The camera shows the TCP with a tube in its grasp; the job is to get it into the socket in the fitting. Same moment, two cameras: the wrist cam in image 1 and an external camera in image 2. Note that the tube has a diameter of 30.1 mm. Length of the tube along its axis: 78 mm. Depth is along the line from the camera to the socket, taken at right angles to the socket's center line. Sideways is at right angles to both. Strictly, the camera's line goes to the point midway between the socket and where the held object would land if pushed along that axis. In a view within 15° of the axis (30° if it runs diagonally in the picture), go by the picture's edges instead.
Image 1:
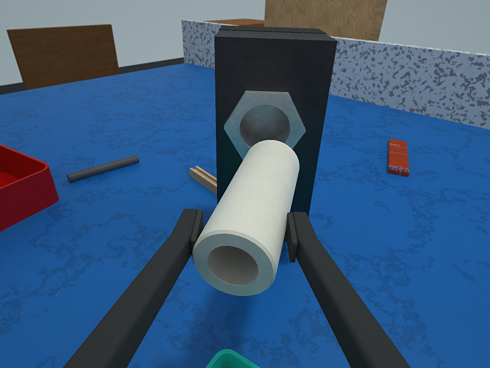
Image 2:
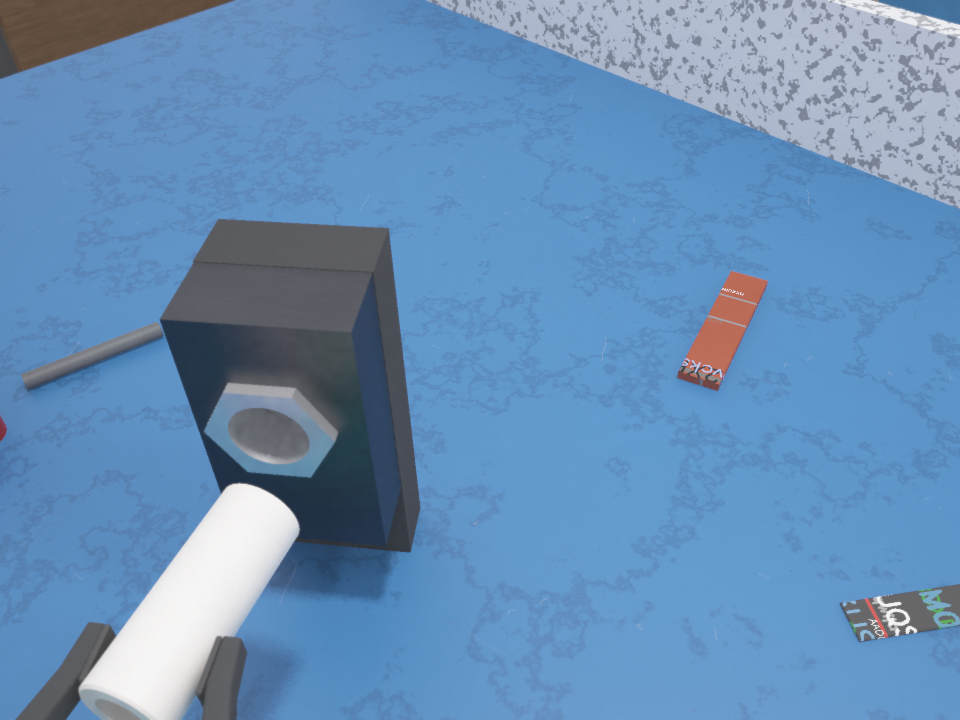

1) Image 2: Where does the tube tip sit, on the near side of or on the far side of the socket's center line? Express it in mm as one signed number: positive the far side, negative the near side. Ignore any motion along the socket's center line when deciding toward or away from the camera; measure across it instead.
8.0
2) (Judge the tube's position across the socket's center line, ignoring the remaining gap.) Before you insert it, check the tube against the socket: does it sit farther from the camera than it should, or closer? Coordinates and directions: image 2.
Farther
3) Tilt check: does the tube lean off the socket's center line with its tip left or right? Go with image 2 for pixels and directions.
Right
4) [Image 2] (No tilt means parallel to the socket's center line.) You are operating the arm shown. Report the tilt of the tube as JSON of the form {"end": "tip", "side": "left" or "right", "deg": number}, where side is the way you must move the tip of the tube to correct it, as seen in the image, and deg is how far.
{"end": "tip", "side": "left", "deg": 12.1}
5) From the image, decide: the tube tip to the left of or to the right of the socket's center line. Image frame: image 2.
Right
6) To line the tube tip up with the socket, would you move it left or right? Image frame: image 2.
Left
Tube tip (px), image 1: (271, 165)
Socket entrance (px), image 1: (264, 129)
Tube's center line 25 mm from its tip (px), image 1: (262, 188)
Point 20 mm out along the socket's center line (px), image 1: (266, 143)
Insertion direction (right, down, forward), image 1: [0.02, -0.52, 0.86]
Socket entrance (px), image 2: (268, 436)
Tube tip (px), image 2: (261, 513)
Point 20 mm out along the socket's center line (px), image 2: (251, 479)
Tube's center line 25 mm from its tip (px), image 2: (222, 570)
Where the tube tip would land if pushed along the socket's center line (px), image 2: (282, 456)
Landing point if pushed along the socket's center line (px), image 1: (269, 145)
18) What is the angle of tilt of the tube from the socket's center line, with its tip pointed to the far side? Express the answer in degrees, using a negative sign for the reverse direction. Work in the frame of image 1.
2.6
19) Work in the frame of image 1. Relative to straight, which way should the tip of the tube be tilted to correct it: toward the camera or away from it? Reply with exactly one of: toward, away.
toward
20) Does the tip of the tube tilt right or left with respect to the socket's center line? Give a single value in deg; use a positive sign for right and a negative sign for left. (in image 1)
12.8
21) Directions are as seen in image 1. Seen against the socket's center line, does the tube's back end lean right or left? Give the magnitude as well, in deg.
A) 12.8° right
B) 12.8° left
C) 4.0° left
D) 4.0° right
B
